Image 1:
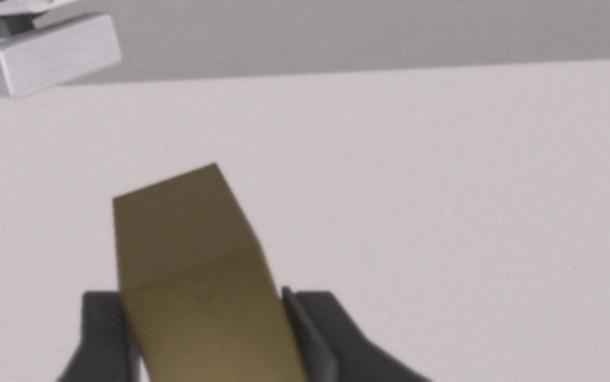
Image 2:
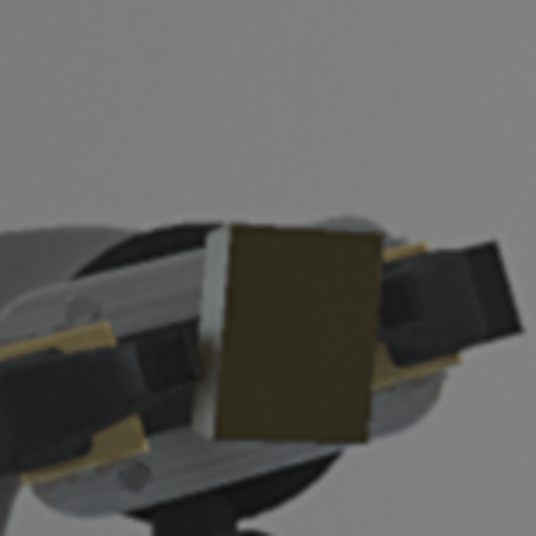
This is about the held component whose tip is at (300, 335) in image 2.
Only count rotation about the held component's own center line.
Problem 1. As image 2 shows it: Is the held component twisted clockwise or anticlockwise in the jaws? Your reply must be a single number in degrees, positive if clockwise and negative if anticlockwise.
19

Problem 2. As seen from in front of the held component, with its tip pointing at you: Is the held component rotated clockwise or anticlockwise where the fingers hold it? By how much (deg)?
19° clockwise

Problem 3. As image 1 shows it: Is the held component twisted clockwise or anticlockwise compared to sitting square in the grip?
anticlockwise
